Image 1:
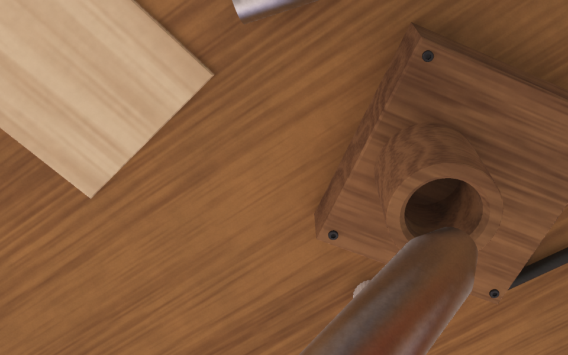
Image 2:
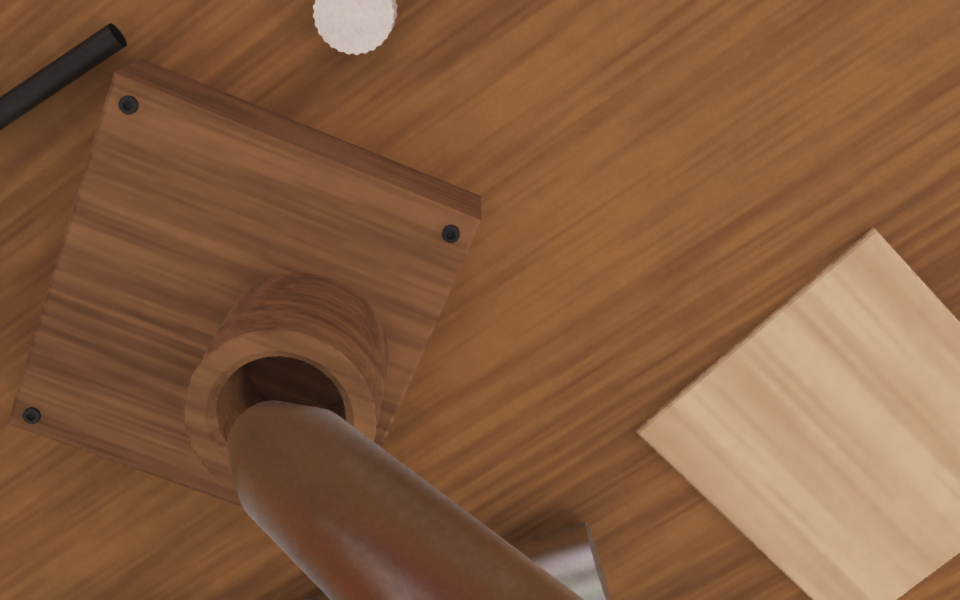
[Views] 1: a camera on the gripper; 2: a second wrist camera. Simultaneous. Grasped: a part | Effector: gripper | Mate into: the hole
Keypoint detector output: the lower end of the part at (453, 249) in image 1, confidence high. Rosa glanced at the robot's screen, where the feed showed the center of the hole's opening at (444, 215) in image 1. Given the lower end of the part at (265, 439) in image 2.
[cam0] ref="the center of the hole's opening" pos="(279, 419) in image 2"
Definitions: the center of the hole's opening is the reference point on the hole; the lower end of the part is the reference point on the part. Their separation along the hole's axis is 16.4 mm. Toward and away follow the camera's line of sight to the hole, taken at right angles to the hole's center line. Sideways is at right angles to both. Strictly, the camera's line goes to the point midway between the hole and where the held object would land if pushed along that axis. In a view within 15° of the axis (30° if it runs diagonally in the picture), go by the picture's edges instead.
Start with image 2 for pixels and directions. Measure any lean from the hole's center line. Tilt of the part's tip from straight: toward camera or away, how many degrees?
Away, 15°
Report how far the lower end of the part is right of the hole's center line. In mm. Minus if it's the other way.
-1.3
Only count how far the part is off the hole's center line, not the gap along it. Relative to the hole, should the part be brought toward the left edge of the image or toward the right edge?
It should be brought toward the right edge.
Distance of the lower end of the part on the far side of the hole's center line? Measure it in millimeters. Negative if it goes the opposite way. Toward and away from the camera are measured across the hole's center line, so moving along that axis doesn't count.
-3.4
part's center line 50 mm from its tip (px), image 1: (386, 329)
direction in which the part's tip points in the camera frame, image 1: [0.57, -0.38, 0.73]
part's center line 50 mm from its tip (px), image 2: (391, 550)
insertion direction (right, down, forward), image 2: [0.00, -0.35, 0.94]
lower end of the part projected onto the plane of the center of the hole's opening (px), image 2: (279, 404)
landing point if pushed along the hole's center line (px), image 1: (443, 224)
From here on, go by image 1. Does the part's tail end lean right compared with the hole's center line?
no
